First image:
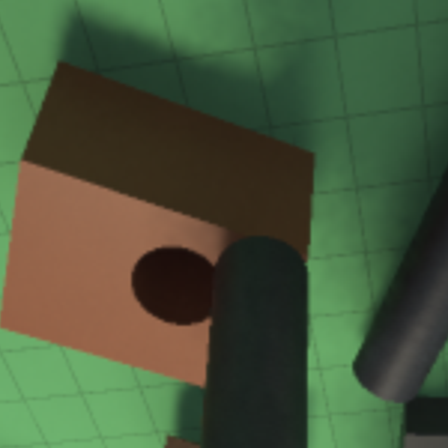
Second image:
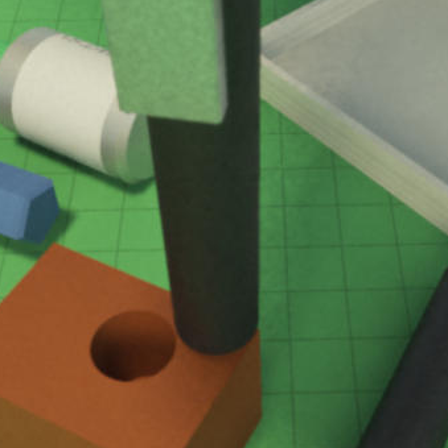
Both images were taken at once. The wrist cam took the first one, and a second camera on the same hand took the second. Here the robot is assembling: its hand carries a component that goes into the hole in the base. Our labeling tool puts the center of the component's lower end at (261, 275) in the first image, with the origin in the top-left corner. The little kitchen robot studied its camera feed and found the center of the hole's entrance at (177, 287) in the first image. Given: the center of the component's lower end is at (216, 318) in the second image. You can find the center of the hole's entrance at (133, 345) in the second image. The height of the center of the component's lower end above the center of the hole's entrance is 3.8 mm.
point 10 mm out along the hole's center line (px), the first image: (171, 323)
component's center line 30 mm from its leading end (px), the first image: (255, 409)
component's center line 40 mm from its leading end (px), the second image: (207, 176)
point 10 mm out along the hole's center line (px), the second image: (126, 312)
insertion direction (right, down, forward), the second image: [0.00, 0.67, 0.74]
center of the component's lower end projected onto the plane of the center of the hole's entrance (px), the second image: (217, 330)
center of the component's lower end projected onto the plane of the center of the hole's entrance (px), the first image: (263, 262)
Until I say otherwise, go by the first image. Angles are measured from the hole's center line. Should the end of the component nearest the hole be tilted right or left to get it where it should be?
right
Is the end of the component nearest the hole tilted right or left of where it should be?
left
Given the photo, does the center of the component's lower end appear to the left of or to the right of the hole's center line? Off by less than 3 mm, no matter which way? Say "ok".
right
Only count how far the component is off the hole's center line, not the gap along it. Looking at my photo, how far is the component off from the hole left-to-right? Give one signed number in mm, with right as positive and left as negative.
+13.4 mm
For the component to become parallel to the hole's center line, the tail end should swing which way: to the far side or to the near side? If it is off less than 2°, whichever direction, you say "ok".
near side
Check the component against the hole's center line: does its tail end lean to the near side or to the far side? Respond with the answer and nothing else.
far side
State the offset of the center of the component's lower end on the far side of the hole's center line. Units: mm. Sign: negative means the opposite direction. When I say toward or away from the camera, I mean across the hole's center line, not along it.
-8.1
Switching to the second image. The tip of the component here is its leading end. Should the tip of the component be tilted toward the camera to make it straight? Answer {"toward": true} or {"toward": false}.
{"toward": true}
